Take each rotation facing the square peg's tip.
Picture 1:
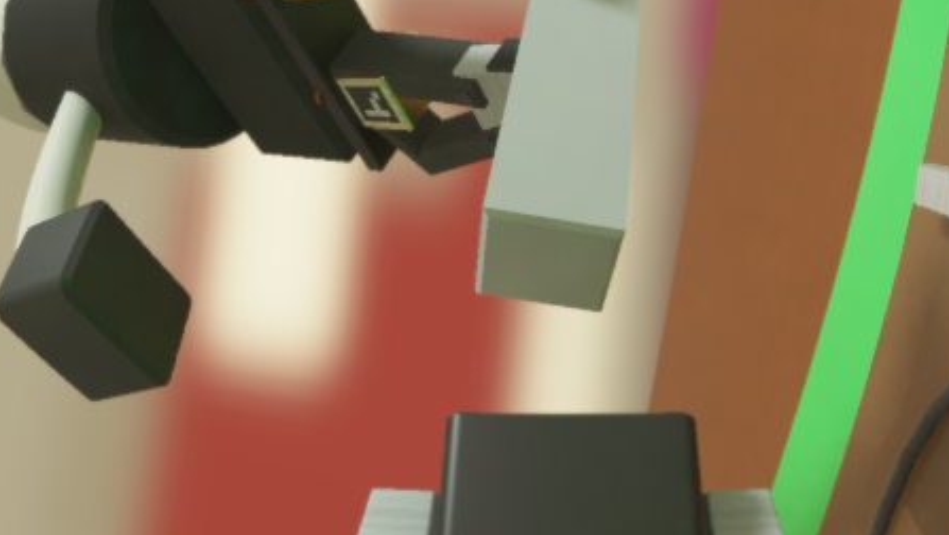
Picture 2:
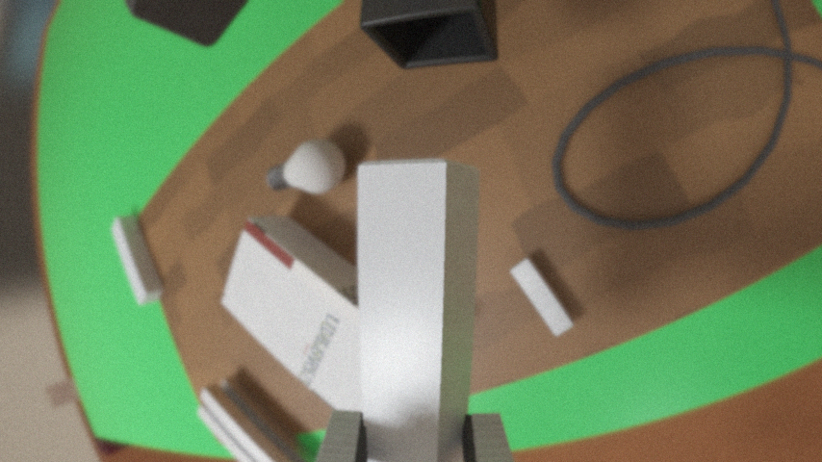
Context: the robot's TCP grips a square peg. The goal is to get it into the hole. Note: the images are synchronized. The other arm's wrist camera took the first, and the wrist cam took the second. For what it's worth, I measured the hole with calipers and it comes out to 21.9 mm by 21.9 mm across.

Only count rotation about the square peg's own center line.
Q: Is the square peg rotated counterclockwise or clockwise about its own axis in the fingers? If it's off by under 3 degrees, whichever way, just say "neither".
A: Clockwise
